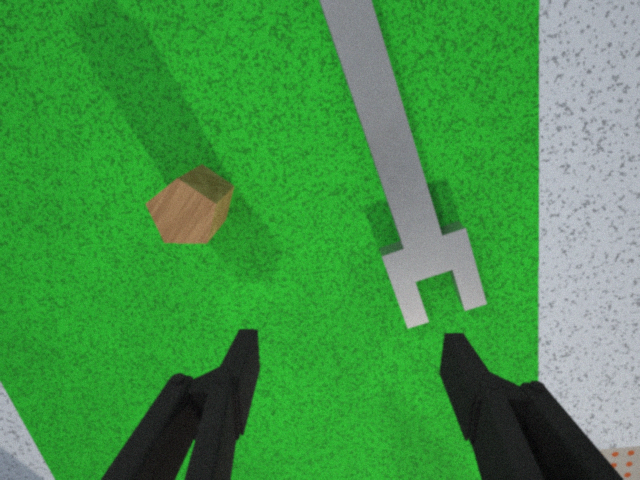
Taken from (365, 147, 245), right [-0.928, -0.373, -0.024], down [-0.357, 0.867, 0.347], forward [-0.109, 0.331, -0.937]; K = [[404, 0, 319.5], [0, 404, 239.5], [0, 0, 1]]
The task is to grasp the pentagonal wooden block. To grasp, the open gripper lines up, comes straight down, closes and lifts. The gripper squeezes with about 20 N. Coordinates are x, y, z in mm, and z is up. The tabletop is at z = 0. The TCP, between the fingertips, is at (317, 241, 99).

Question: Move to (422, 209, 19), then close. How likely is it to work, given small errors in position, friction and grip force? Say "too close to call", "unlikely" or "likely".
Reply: unlikely

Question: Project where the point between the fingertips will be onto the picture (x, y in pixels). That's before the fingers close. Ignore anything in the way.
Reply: (193, 158)

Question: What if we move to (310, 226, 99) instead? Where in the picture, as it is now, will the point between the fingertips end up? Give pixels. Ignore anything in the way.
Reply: (378, 330)

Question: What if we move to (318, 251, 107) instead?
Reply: (338, 380)
